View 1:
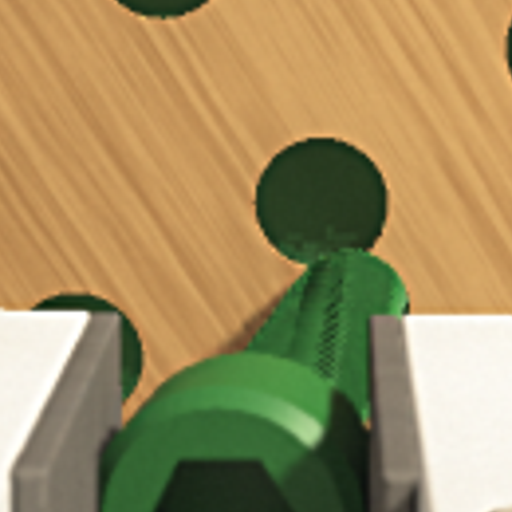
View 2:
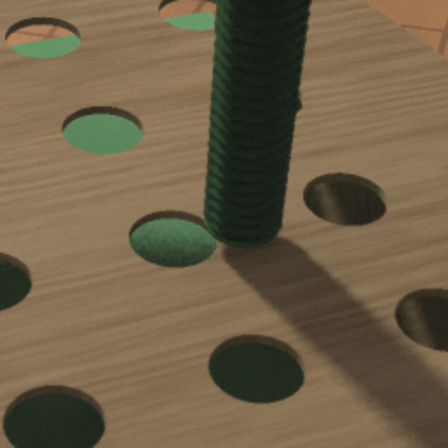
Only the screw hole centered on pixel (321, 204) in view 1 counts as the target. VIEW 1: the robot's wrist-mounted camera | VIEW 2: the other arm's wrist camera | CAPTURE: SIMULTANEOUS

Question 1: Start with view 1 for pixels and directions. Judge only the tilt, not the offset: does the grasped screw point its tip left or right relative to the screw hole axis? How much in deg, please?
7 degrees right

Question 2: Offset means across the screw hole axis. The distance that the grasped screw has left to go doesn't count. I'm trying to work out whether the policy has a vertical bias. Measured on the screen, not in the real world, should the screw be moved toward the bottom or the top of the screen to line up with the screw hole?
Top

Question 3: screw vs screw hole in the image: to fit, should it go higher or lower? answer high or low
high
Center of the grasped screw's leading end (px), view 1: (351, 307)
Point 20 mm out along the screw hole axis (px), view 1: (320, 239)
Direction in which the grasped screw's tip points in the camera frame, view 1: [0.10, -0.25, 0.96]
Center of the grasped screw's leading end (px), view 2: (242, 221)
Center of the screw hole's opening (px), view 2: (173, 238)
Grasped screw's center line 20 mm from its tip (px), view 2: (252, 116)
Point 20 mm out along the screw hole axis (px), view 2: (181, 125)
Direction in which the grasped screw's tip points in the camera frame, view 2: [-0.03, 0.60, 0.80]
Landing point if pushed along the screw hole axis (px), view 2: (240, 235)
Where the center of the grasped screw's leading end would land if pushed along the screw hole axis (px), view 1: (351, 301)

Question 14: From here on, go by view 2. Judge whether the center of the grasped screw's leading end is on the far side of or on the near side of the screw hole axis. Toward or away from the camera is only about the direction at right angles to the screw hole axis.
Far side

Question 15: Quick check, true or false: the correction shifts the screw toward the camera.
True
